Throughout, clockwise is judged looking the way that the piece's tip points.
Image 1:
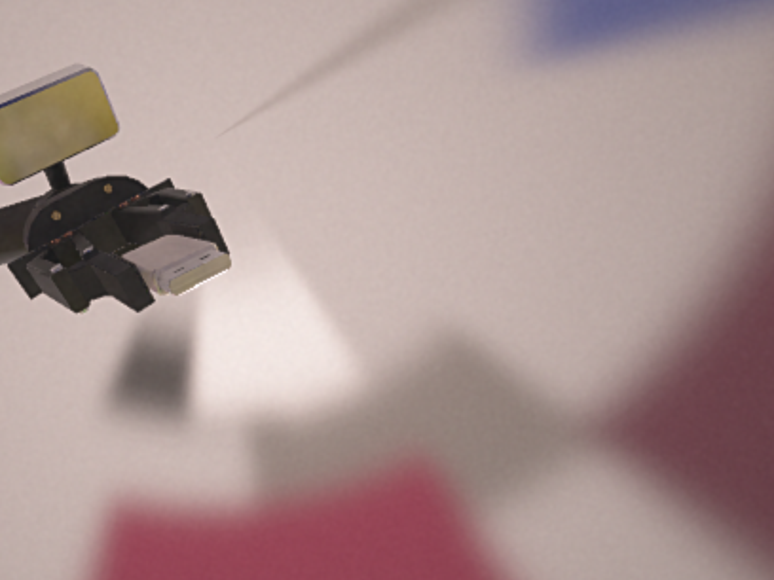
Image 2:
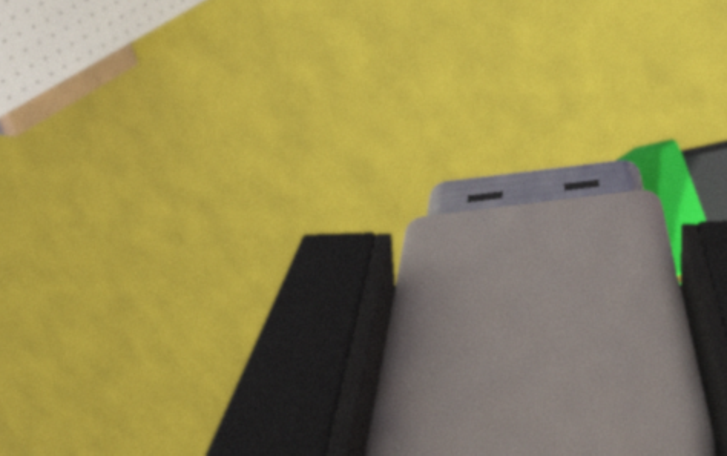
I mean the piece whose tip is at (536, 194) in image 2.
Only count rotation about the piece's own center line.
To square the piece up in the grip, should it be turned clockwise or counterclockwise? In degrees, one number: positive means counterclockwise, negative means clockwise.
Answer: -6
